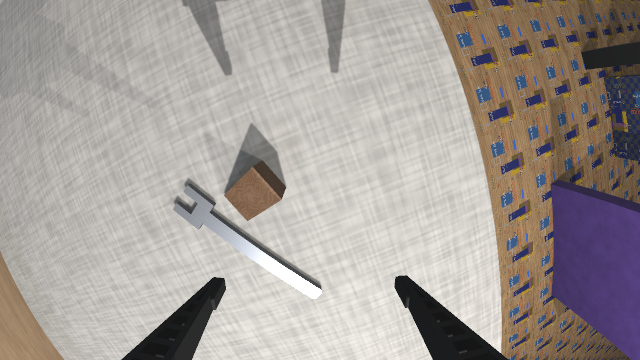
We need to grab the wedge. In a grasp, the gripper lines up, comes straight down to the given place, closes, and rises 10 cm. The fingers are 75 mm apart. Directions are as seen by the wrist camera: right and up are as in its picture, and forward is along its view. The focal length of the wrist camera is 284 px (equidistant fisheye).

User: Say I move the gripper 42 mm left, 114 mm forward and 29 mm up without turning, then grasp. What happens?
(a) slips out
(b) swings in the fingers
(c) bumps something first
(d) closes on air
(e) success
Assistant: a

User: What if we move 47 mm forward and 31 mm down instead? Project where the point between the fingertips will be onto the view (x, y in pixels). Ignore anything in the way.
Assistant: (313, 304)

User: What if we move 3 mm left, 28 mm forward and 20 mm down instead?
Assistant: (307, 301)

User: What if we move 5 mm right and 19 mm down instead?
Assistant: (321, 322)

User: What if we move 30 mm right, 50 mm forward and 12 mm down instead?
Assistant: (362, 274)
